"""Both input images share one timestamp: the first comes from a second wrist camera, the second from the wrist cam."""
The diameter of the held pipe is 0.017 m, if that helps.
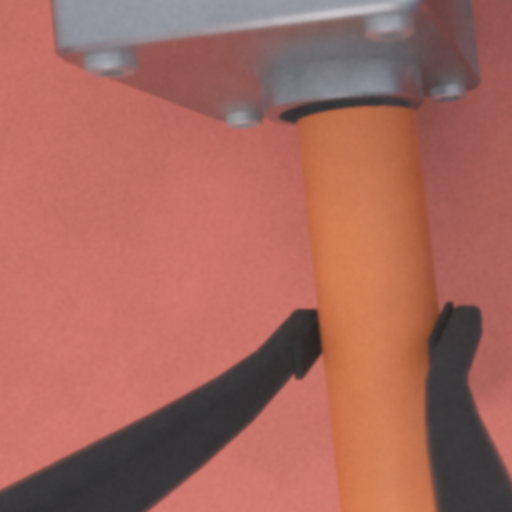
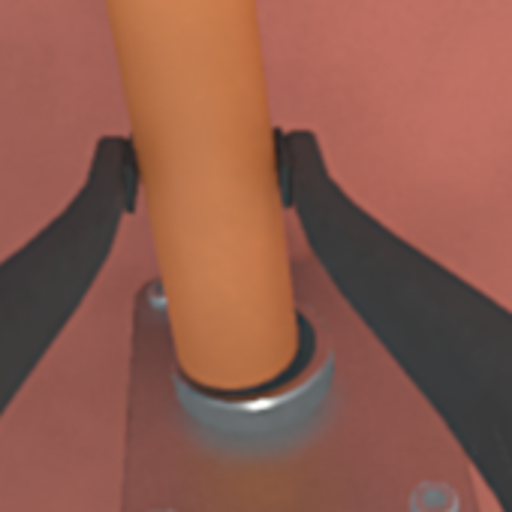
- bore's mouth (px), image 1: x=345, y=111
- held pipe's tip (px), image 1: x=356, y=118
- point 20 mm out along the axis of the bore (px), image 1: x=360, y=246
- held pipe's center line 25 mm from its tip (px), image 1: x=376, y=288
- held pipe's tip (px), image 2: x=237, y=343
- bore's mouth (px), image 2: x=249, y=345
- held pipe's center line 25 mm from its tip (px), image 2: x=213, y=202
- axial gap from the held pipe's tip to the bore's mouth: 1.3 mm
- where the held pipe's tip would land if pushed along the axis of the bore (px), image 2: x=238, y=350
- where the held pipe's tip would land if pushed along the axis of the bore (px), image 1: x=355, y=109
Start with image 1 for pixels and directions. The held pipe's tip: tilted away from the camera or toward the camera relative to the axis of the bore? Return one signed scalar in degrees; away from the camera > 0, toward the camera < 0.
0
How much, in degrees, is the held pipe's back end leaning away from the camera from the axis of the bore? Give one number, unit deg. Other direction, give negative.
0
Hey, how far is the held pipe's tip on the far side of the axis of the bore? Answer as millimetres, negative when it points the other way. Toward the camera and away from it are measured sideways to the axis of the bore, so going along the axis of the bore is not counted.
-1.1
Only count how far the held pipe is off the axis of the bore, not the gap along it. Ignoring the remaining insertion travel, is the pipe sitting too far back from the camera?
No.
